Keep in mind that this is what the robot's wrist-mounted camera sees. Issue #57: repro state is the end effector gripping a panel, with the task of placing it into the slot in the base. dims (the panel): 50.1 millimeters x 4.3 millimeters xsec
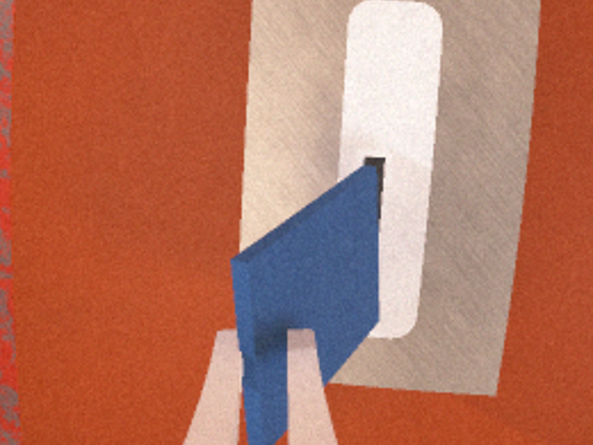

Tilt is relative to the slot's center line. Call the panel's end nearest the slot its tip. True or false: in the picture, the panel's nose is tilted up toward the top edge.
True
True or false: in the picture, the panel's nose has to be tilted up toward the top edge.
False
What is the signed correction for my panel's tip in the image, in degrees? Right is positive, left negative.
-20°
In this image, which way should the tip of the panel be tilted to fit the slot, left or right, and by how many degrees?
Left, 20 degrees
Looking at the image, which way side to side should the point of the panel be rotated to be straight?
Left
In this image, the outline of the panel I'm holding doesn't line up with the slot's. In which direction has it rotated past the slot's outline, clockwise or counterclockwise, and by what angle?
Counterclockwise, 4°.
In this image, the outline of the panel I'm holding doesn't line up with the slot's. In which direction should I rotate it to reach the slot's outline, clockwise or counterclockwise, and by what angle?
Clockwise, 4°.
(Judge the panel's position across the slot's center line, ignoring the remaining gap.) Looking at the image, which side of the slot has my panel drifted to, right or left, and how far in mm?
Right, 1 mm
